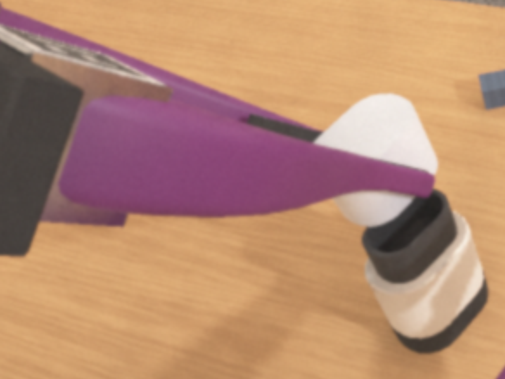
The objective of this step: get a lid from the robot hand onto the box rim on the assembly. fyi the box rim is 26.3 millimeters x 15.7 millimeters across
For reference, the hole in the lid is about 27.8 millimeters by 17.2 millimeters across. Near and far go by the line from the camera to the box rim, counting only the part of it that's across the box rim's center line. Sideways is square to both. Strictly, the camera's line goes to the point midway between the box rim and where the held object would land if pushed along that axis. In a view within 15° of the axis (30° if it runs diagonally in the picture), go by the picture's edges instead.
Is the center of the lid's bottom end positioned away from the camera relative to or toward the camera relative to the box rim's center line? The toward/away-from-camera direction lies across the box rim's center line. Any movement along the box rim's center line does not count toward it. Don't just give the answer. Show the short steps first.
Leading end at [390, 184], box rim at [405, 220]
Gap along the axis ≈ 1.7 mm
Pushed straight on, it lands at [392, 188]
Its miss has a component of 34.8 px away from the camera
Scale that way ≈ 2.49 px/mm
Offset = 34.8 / 2.49 = 14.0 mm
=> away
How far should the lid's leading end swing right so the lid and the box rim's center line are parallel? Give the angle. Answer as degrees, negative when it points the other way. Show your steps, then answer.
Leading end at [390, 184]
20 mm back along its center line: [363, 135]
If it were straight, that would be at [368, 130]
The difference has a component of 6.7 px left
At about 4.01 px/mm, that's 6.7 / 4.01 = 1.7 mm
Its rear end leans asin(1.7 / 20) = 5° that way, so its leading end points right
=> -5
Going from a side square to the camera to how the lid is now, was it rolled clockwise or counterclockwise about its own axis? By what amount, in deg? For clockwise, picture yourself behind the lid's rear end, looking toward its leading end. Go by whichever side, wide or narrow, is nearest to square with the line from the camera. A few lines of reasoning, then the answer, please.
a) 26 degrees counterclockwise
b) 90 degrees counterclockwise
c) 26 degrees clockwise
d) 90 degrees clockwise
Across its leading end, its midline runs from [352, 222] to [425, 148]
Square to the camera, that would run from [340, 209] to [438, 159]
So it's rolled about 26° counterclockwise
=> a
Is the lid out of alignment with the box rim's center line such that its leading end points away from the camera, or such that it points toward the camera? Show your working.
Leading end at [390, 184]
20 mm back along its center line: [363, 135]
If it were straight, that would be at [368, 130]
The difference has a component of 2.8 px toward the camera
At about 2.38 px/mm, that's 2.8 / 2.38 = 1.2 mm
Its rear end leans asin(1.2 / 20) = 3° that way, so its leading end points away from the camera
=> away
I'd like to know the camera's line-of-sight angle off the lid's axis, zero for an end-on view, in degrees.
45 degrees
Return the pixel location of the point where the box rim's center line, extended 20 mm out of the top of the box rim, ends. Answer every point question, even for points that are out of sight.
[384, 167]
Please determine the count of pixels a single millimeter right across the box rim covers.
3.8
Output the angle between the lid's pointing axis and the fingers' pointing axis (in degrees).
34 degrees
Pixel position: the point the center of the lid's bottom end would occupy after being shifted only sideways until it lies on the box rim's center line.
[404, 216]
